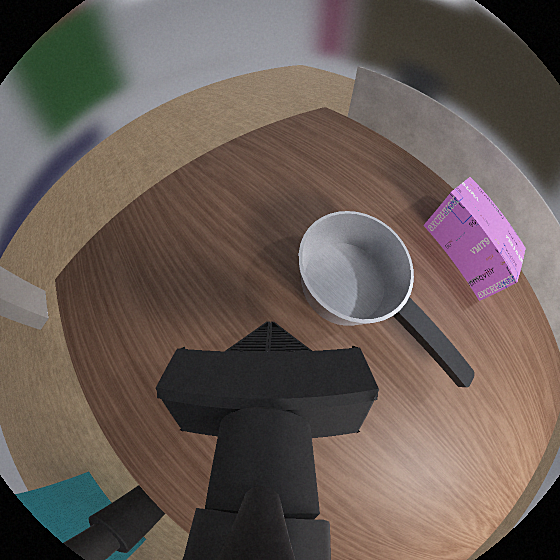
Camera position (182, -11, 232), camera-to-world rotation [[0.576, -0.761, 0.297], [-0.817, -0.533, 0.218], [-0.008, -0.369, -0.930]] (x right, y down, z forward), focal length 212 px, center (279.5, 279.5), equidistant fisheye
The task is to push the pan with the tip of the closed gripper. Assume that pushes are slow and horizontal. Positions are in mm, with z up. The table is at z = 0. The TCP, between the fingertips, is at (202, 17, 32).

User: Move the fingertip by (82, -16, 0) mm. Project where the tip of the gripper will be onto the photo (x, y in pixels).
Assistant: (328, 270)

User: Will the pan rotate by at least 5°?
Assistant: Yes.
